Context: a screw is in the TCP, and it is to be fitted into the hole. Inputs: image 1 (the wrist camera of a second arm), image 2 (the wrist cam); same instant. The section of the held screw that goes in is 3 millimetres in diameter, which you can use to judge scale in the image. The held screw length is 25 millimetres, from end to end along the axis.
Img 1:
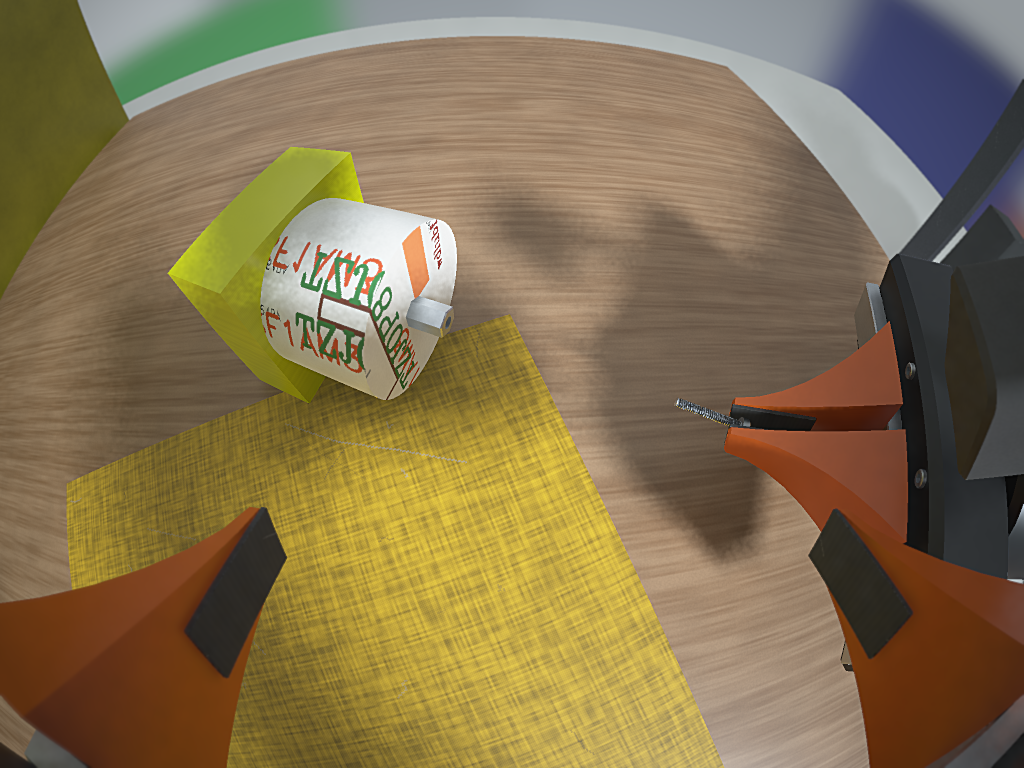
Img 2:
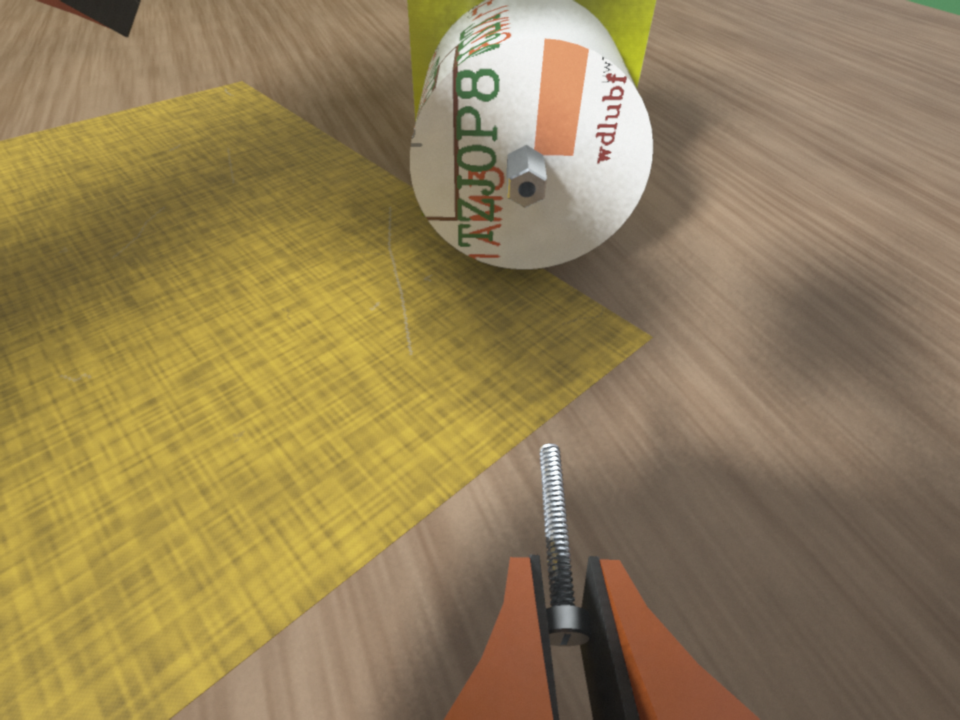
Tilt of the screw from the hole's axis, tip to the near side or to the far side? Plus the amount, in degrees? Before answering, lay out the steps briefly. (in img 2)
If it were straight, the screw would be seen about 56° from end-on
It's seen about 56° from end-on
Its back end leans 56 - 56 = 0°
=> 0°
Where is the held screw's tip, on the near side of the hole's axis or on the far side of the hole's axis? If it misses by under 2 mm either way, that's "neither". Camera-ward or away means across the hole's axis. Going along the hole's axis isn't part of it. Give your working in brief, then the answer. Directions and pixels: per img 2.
Img 2: tip at [549, 448], hole at [526, 189]
Img 1: tip at [676, 401], hole at [448, 322]
Let g be the gap along the axis, d the offset away from img 2's camera, and s the offset to the right in img 2
s ≈ 0.0 mm
In img 2 it looks 35.3 mm out along the axis: 0.49 g + 0.87 d = 35.3
In img 1 it looks 69.6 mm out along the axis: 0.95 g + 0.29 d + 0.12 s = 69.6
Solving: g = 73.5 mm, d = -0.8 mm
=> neither
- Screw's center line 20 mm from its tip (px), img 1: [733, 423]
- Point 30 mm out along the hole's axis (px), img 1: [539, 353]
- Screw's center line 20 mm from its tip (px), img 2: [561, 593]
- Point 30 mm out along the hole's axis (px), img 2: [533, 266]
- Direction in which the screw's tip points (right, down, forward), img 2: [0.02, -0.73, 0.69]
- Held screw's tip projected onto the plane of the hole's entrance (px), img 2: [526, 187]
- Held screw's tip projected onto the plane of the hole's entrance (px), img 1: [447, 321]
